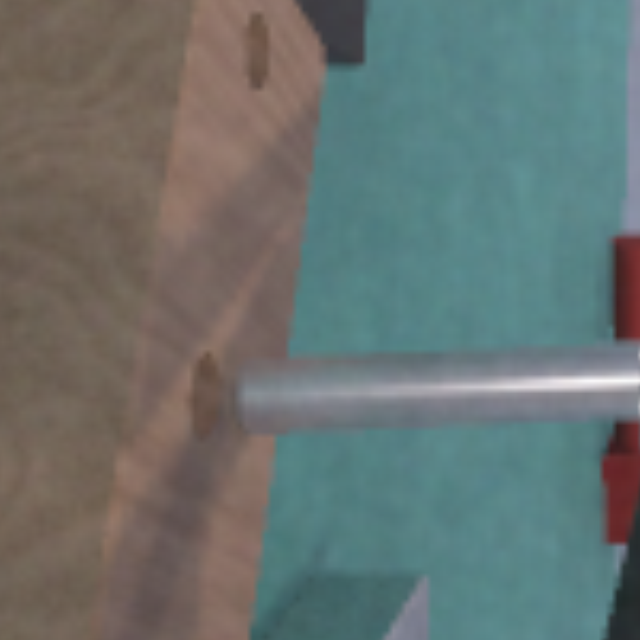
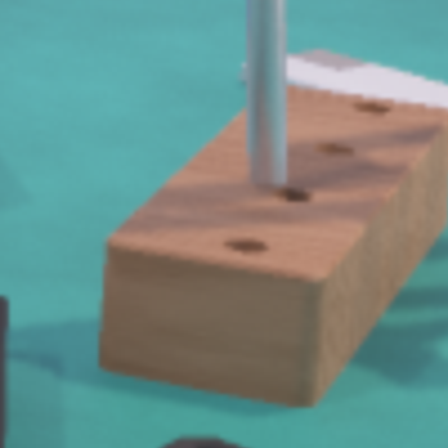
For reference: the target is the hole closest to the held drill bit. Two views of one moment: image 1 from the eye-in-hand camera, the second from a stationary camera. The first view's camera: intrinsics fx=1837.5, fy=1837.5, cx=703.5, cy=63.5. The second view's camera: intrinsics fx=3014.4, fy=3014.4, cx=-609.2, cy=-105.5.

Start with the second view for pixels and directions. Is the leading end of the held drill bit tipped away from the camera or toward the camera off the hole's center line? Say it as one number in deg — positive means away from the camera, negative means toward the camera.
4
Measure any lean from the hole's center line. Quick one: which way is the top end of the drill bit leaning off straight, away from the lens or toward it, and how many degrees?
Toward the lens, 4°
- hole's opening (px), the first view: (205, 396)
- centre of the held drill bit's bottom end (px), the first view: (240, 397)
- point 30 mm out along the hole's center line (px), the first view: (602, 403)
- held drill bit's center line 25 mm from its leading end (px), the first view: (565, 383)
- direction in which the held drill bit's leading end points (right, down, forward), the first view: [-1.00, 0.04, -0.01]
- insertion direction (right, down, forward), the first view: [-1.00, 0.00, 0.08]
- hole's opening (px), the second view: (292, 195)
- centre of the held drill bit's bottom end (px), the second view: (267, 183)
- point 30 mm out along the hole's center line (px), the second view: (307, 4)
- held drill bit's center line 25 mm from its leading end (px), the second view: (265, 27)
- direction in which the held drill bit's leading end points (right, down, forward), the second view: [0.08, 0.97, 0.24]
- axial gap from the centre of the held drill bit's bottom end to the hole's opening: 0.0014 m
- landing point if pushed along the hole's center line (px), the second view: (266, 192)
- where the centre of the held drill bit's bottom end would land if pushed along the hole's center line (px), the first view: (222, 396)
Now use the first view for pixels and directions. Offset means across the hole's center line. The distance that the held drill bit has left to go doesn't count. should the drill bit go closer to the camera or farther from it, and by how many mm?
closer to the camera, 3.7 mm
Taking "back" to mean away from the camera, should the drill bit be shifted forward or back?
forward
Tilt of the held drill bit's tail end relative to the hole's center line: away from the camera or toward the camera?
away
